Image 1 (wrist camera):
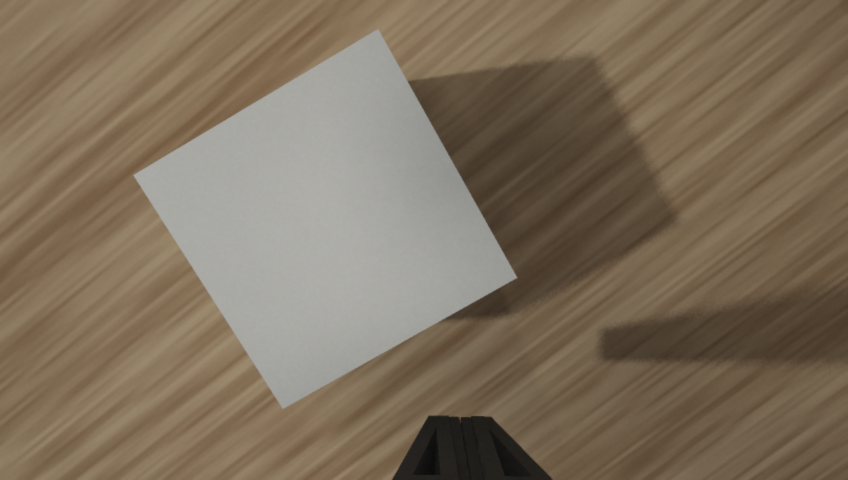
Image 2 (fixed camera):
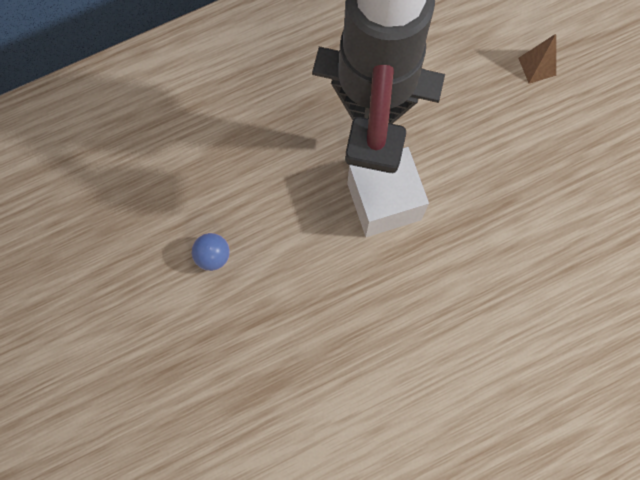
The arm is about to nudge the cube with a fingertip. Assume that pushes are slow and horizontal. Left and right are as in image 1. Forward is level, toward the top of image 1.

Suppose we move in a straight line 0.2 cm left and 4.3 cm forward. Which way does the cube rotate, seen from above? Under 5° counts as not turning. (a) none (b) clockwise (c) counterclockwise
c
